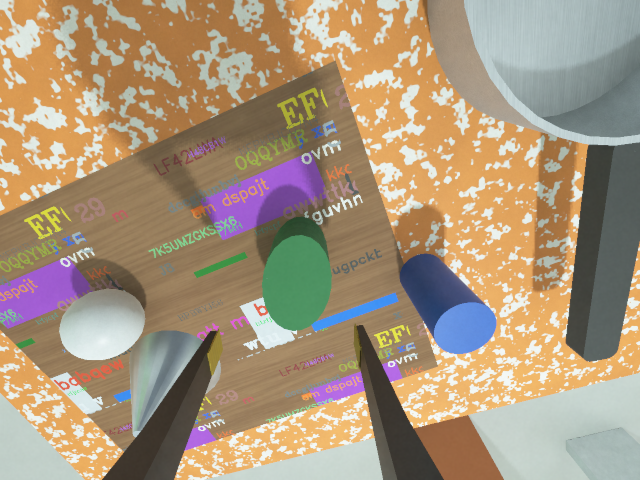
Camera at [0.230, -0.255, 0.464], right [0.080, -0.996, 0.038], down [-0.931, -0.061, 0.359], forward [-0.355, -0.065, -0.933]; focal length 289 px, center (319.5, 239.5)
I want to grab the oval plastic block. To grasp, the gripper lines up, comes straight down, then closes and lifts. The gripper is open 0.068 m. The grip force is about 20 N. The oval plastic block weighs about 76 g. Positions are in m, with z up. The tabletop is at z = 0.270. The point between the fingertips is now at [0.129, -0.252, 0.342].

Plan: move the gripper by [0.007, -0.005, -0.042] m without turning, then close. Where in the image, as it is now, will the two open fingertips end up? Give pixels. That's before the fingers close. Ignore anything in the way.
[247, 286] and [353, 282]

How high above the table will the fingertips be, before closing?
0.031 m

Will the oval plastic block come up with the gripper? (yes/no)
yes
